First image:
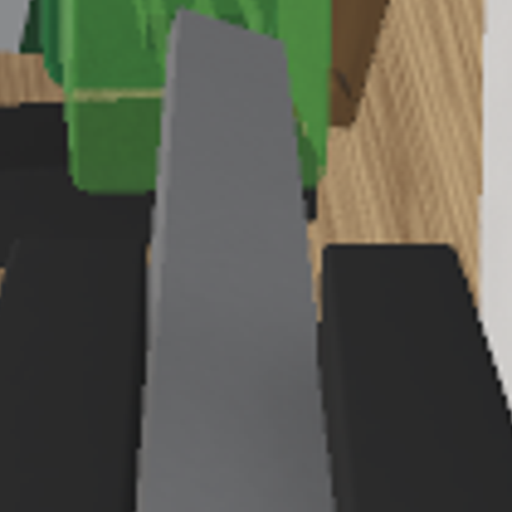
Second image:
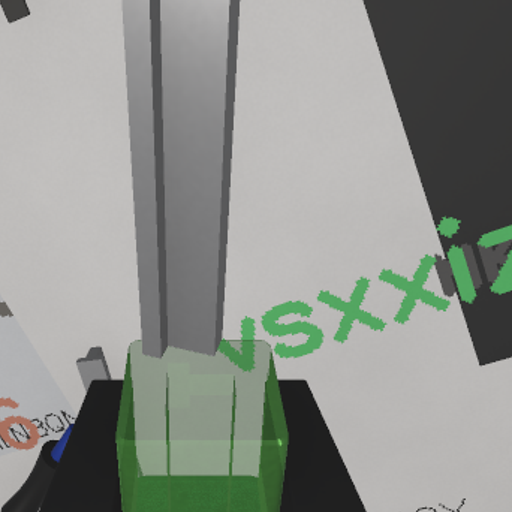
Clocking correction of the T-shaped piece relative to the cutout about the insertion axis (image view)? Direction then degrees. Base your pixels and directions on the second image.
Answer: CCW 18 deg
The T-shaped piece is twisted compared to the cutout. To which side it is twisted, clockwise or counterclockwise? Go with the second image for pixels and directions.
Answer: Clockwise
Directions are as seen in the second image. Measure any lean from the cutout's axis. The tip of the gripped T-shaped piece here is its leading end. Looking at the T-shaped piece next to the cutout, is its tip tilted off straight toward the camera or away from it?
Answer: Its tip is tilted off away from the camera.
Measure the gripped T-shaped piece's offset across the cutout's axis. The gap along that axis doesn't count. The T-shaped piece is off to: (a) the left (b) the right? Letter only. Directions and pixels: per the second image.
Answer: a
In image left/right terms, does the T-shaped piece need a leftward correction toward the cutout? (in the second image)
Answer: No
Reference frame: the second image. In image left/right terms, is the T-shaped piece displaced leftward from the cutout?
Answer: Yes
